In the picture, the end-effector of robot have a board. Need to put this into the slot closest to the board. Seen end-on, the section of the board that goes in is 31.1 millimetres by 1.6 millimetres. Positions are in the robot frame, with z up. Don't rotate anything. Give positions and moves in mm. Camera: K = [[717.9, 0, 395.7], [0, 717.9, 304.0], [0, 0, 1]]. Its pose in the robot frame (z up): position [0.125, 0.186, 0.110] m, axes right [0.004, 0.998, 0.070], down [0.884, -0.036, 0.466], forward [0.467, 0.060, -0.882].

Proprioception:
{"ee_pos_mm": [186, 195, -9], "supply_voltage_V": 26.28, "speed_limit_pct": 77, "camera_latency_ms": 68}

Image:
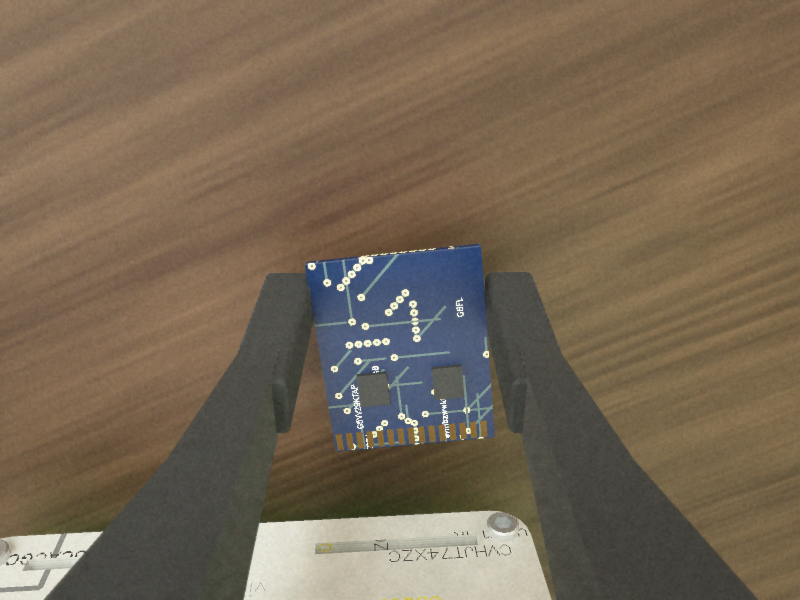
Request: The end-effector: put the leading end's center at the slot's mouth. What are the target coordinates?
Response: [206, 191, -2]
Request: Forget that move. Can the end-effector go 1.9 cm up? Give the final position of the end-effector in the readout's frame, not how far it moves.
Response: [186, 195, 10]
